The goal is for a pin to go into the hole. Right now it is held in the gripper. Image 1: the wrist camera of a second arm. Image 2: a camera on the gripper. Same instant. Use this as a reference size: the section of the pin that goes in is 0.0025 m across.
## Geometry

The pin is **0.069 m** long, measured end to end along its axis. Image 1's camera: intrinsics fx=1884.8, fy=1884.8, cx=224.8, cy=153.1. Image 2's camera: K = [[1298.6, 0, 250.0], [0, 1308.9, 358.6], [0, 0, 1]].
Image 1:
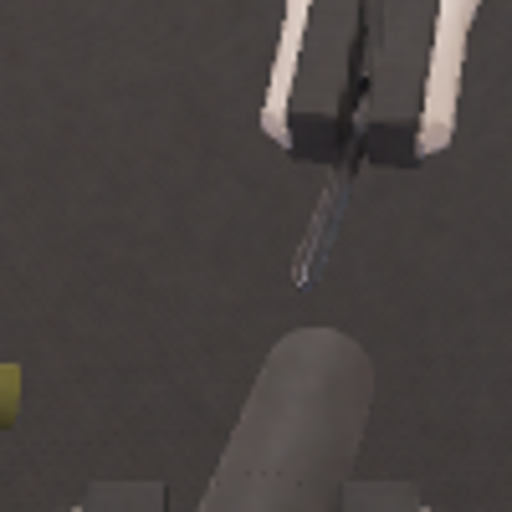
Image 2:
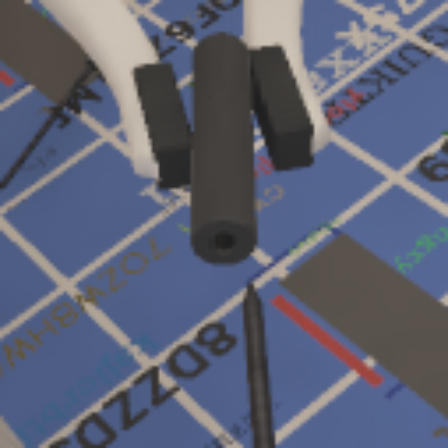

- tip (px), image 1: (299, 290)
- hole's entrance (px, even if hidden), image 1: (319, 376)
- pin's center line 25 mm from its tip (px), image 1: (332, 203)
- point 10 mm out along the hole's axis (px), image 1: (338, 327)
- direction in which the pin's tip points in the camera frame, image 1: [-0.16, 0.26, -0.95]
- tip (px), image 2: (250, 281)
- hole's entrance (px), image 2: (223, 243)
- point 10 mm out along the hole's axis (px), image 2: (224, 300)
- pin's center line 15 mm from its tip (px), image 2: (258, 379)
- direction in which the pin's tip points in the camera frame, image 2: [-0.06, -0.77, 0.63]
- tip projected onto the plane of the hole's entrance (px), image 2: (248, 224)
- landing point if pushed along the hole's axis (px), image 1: (278, 337)
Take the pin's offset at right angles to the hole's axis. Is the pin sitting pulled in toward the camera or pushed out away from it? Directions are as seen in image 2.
Pulled in toward the camera, 3.1 mm.
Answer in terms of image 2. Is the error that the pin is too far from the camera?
No
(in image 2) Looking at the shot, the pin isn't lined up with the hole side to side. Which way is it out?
Right
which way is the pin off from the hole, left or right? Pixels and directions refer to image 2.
right
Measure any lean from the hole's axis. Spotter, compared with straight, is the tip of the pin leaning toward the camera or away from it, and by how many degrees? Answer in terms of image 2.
Toward the camera, 2°
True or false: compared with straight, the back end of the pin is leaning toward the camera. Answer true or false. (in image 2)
false
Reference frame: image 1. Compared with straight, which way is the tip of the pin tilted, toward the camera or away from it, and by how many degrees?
Toward the camera, 3°
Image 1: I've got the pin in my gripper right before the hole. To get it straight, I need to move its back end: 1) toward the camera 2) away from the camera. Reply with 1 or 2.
1
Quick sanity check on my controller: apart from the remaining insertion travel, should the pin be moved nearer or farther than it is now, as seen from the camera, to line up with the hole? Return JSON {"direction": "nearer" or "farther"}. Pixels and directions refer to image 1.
{"direction": "farther"}
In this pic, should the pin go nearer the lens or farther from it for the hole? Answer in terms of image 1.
Farther
